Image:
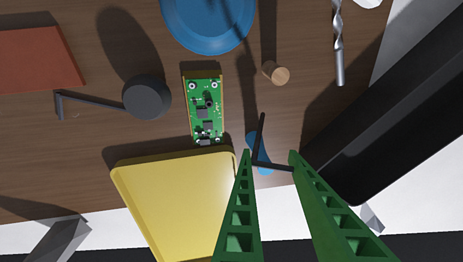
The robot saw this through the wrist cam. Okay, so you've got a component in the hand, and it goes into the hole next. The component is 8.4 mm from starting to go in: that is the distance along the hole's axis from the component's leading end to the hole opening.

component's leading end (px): [262, 113]
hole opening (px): [209, 104]
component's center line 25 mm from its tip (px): [260, 126]
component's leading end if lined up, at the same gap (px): [209, 108]
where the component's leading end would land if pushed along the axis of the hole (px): [260, 109]

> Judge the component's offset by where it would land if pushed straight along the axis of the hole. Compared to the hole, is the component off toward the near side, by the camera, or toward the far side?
Toward the far side, 21.2 mm.

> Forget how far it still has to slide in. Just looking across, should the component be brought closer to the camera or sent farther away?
closer

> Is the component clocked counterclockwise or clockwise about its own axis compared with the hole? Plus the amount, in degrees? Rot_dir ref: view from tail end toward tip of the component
Hard to tell from this view: probably between 45° clockwise and 9° counterclockwise. A closer look or another angle would help.

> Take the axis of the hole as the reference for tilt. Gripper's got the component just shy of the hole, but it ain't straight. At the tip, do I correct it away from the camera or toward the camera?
Toward

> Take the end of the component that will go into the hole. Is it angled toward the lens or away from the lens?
Away from the lens

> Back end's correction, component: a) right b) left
a

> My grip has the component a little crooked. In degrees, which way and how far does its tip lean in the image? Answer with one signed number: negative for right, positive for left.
-18°
